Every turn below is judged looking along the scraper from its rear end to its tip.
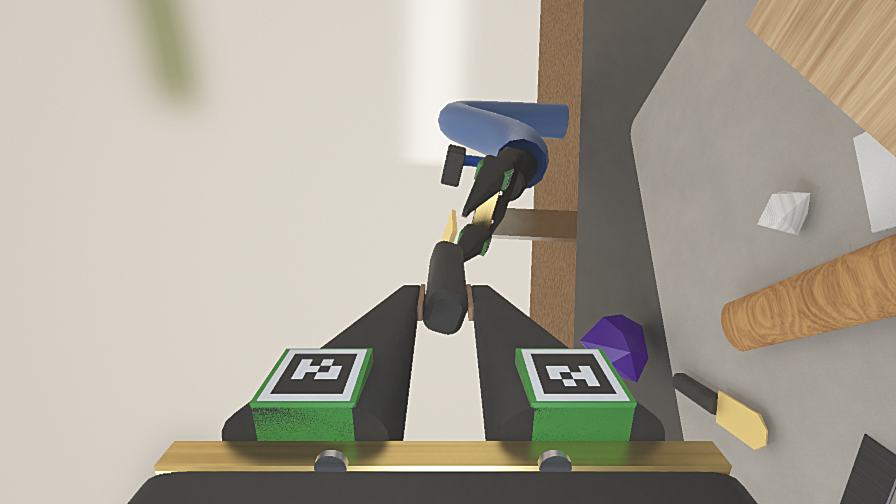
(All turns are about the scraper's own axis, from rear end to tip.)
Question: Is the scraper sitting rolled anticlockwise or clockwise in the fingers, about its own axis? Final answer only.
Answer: clockwise
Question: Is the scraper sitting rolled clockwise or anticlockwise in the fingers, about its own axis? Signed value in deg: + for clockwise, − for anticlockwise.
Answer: 18
